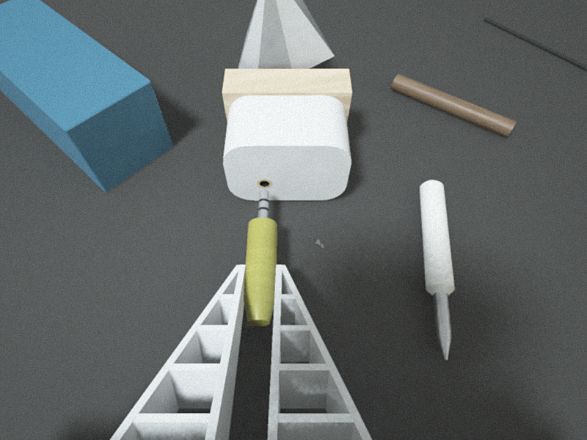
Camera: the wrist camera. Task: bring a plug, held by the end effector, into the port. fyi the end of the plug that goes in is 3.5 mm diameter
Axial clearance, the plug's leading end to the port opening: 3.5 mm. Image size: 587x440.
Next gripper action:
It's lined up and straight, so push it straight in.
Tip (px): (264, 191)
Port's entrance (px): (264, 183)
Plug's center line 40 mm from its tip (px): (259, 299)
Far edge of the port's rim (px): (264, 186)
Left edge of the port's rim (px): (259, 183)
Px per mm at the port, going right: 2.8
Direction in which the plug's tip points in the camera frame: [0.00, -0.84, 0.54]
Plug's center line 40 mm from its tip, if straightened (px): (259, 299)
